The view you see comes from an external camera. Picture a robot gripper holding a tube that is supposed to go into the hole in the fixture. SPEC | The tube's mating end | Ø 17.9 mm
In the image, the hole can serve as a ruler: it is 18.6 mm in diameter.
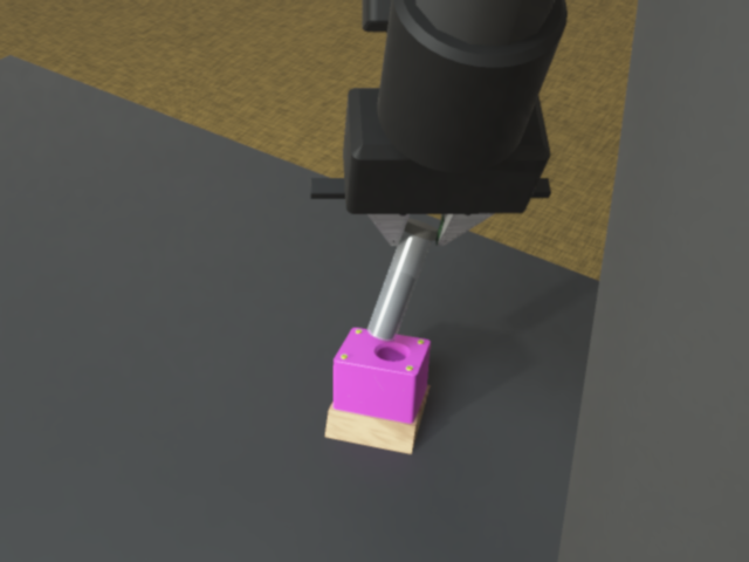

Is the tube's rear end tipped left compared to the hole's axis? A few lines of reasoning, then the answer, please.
Tip at (380, 335)
50 mm back along its center line: (408, 259)
If it were straight, that would be at (384, 261)
The difference has a component of 24.5 px right
At about 1.71 px/mm, that's 24.5 / 1.71 = 14.3 mm
Its rear end leans asin(14.3 / 50) = 17° that way, so its tip points left
=> no
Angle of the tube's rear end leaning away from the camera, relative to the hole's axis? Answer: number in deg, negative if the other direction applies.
13
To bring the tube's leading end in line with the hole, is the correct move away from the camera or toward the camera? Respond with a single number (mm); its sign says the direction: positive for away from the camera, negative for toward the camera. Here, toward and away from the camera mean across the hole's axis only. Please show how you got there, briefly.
Tip at (380, 335), hole at (392, 351)
Gap along the axis ≈ 10.7 mm
Pushed straight in, it lands at (380, 350)
Its miss has a component of 0.1 px away from the camera
Scale that way ≈ 0.86 px/mm
Offset = 0.1 / 0.86 = 0.1 mm
=> -0.1
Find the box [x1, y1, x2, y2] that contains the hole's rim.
[377, 343, 407, 359]
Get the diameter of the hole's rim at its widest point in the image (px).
30 px
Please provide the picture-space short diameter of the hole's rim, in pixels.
16 px
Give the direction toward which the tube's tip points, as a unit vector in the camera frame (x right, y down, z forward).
[-0.33, 0.92, 0.23]
